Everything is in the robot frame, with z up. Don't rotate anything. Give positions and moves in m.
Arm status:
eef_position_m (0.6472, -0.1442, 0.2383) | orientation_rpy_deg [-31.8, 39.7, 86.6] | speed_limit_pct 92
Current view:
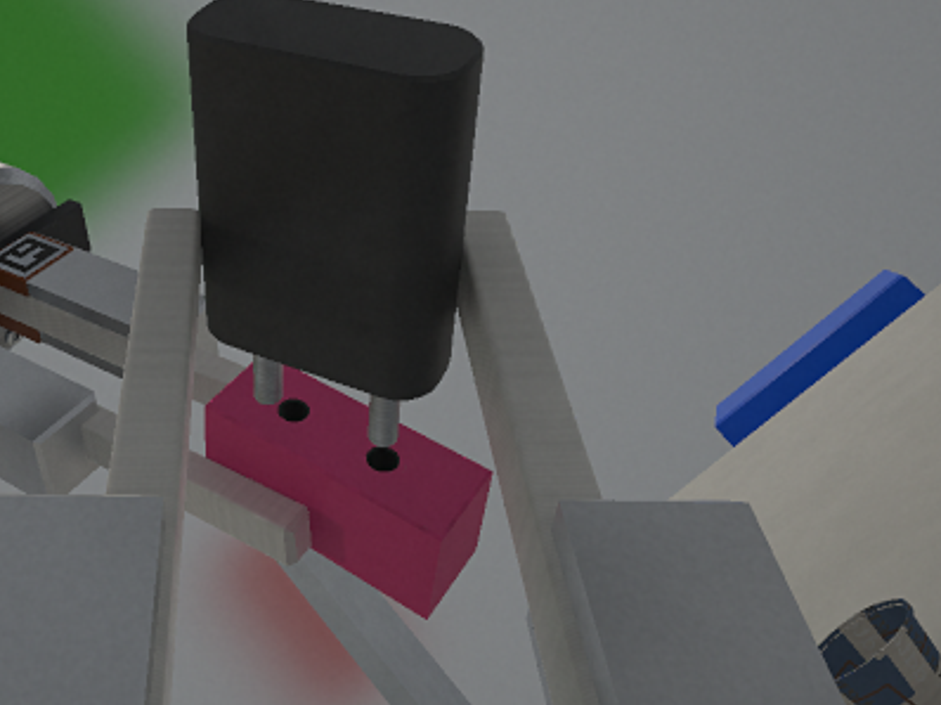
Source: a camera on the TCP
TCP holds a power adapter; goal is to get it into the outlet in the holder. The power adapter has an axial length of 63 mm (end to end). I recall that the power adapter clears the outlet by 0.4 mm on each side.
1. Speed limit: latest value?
92%
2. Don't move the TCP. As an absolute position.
(0.6472, -0.1442, 0.2383)
